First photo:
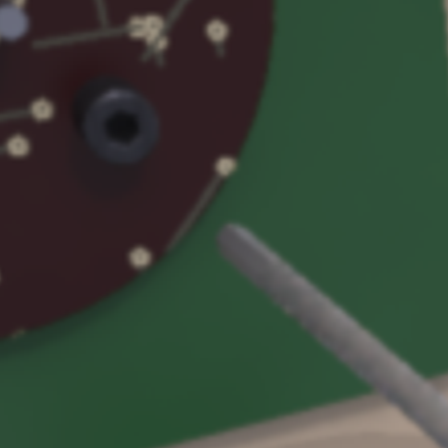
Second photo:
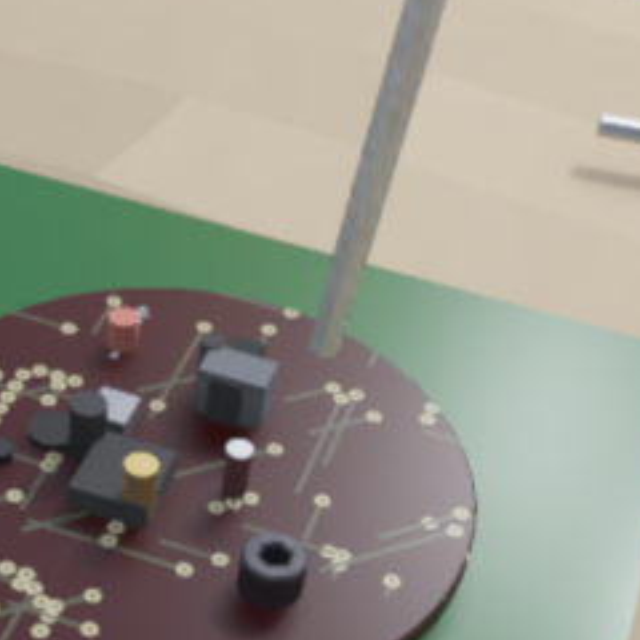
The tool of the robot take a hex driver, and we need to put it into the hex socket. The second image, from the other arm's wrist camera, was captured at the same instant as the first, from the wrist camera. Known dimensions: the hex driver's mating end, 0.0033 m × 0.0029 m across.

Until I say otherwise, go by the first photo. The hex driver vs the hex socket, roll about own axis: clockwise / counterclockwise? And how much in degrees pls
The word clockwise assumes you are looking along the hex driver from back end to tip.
Hard to tell from this view: somewhere between 7° clockwise and 23° counterclockwise. I'd look again from closer, or from another side.

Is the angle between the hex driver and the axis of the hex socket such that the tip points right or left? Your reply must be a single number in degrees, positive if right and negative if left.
-5

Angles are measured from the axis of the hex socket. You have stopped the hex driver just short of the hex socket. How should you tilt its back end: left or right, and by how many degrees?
Left, 5°
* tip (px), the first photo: (230, 239)
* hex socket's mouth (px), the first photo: (123, 130)
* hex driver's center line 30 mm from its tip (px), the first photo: (379, 368)
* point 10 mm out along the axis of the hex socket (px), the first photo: (154, 167)
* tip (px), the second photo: (323, 349)
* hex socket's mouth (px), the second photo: (275, 554)
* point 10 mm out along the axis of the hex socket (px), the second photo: (286, 487)
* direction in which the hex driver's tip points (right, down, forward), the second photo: [-0.16, 0.63, 0.76]
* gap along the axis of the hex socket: 29 mm
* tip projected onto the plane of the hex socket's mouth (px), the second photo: (285, 556)
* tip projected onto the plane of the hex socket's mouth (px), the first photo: (135, 127)

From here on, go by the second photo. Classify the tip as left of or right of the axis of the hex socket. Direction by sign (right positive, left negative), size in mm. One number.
+1

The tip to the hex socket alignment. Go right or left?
left
